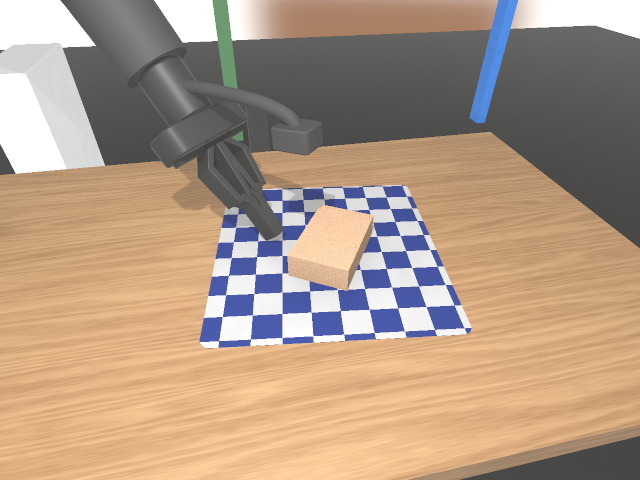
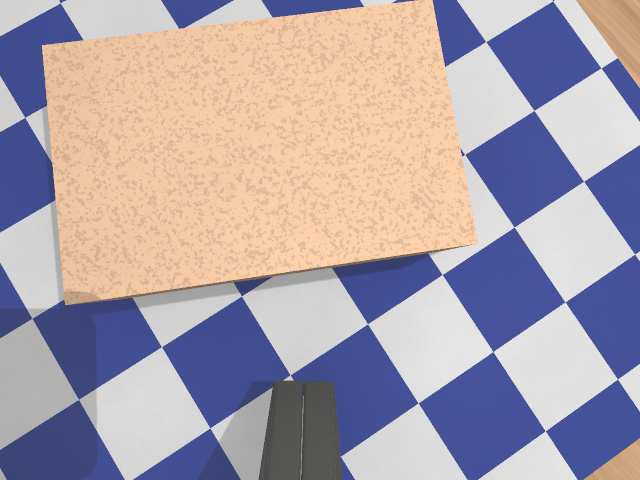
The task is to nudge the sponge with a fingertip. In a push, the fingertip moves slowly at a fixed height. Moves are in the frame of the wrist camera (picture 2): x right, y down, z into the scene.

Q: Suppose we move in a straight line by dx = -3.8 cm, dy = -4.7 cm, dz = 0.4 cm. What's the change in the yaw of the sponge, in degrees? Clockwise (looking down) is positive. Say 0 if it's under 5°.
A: 21
